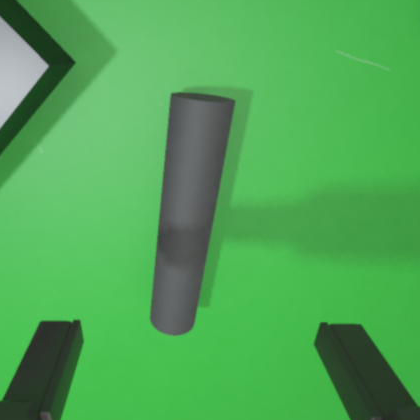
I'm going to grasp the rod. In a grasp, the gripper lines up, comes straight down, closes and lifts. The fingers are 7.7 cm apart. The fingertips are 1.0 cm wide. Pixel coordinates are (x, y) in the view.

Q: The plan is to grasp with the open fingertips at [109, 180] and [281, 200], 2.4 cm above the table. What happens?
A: It slips out of the fingers as they lift.
